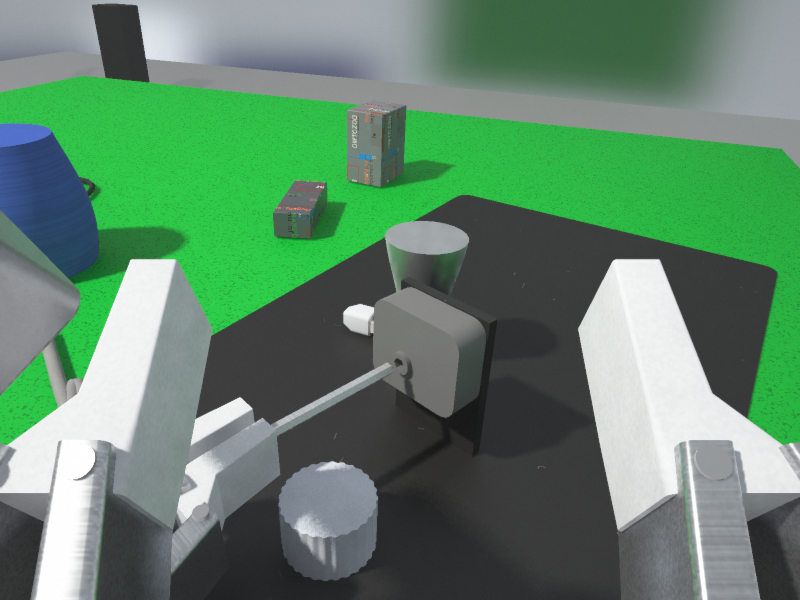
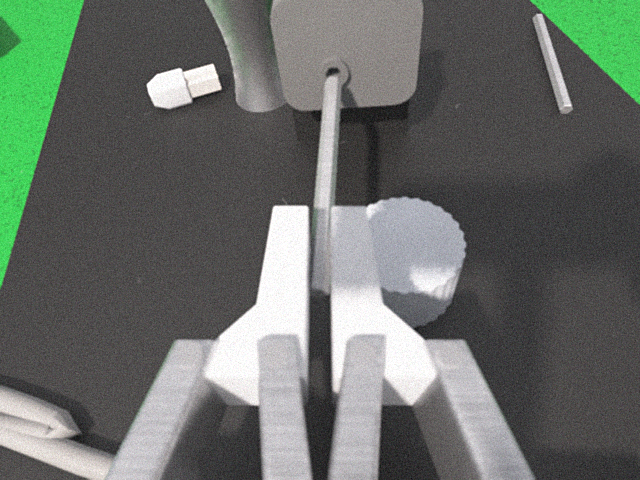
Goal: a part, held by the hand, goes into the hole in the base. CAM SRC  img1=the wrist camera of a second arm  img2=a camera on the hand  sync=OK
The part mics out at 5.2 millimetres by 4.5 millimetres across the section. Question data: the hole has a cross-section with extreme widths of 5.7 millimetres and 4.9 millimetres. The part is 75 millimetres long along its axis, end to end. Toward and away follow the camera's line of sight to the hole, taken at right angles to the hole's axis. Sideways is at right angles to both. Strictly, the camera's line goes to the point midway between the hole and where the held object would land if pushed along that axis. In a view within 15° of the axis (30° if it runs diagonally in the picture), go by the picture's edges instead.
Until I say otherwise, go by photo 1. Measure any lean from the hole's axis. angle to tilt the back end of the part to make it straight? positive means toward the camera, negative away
+4°
